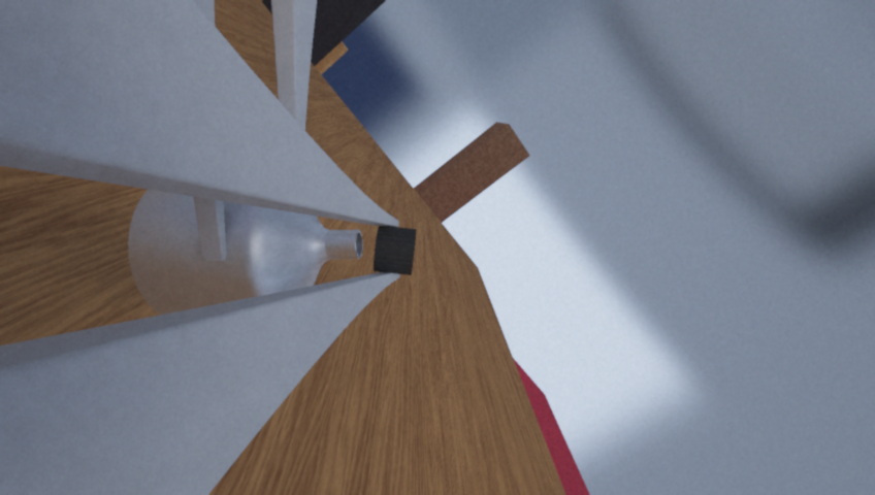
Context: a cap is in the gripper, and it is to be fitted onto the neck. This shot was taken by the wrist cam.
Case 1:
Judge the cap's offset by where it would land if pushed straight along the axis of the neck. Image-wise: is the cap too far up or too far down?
Too far down
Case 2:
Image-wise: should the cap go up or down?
Up
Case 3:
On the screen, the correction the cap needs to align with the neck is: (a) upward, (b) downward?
(a) upward
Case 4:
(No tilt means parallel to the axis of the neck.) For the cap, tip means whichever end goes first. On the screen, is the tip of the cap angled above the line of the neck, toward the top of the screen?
Yes
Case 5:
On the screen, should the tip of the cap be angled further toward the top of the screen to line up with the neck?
No
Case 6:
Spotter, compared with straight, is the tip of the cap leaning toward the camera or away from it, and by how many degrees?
Toward the camera, 7°
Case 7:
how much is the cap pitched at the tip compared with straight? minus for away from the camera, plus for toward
+7°
